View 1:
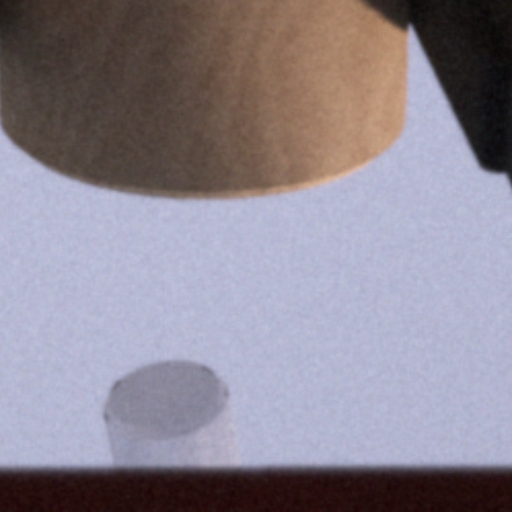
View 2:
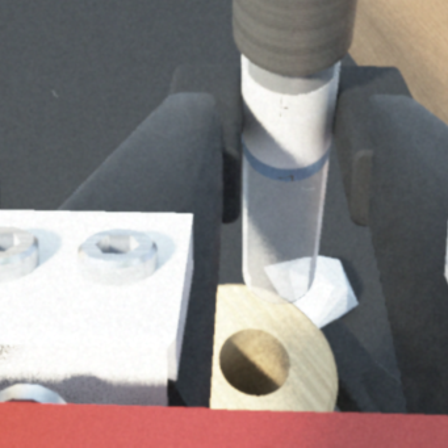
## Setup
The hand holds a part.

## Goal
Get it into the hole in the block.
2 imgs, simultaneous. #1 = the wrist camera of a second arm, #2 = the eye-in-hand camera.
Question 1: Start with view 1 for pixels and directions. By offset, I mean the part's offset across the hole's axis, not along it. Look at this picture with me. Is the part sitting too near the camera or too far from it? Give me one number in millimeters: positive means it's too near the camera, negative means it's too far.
-1.2 mm
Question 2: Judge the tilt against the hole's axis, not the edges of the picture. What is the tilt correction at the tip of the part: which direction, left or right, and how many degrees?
Right, 8.4°
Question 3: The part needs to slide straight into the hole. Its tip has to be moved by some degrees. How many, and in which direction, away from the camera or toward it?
1.5 degrees, away from the camera.
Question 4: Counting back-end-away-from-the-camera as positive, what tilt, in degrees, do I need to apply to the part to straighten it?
-1.5 degrees
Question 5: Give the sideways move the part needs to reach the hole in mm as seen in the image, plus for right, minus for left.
+1.1 mm
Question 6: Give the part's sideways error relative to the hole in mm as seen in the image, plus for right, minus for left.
-1.1 mm
